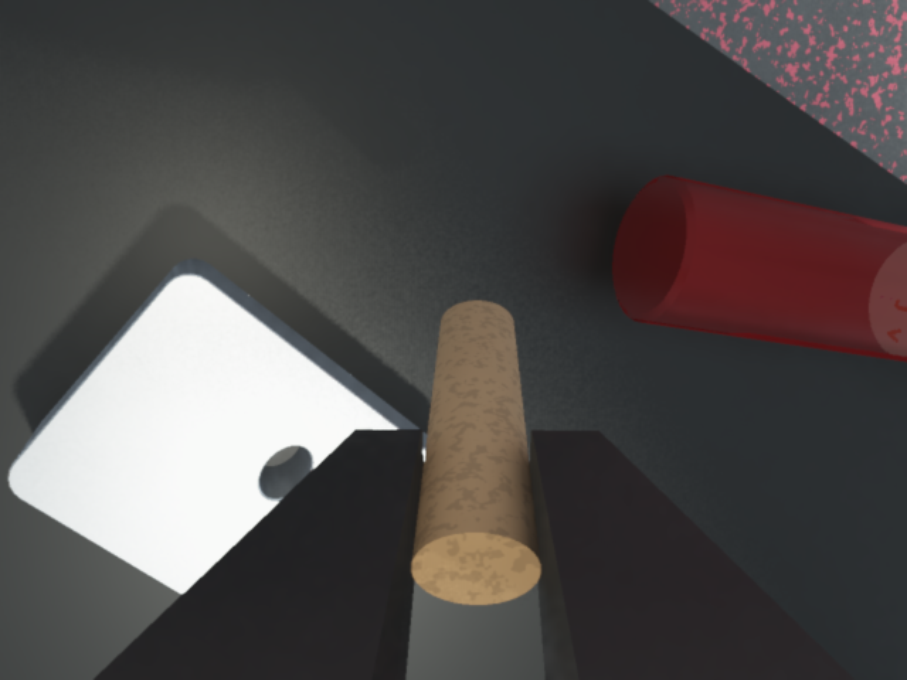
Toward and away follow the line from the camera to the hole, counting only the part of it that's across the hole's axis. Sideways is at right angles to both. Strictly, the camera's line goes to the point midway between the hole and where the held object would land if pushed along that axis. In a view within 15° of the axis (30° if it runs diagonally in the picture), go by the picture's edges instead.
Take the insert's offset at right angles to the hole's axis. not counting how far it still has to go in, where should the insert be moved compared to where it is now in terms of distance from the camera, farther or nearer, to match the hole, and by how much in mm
farther, 14.6 mm

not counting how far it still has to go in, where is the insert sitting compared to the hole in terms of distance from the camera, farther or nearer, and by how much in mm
nearer, 14.6 mm

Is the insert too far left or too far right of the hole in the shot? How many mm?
Right, 37.0 mm

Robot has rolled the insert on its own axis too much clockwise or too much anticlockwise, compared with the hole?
clockwise

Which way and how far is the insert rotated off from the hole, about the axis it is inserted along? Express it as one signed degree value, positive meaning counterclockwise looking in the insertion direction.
-46°

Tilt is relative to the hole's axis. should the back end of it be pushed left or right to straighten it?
right
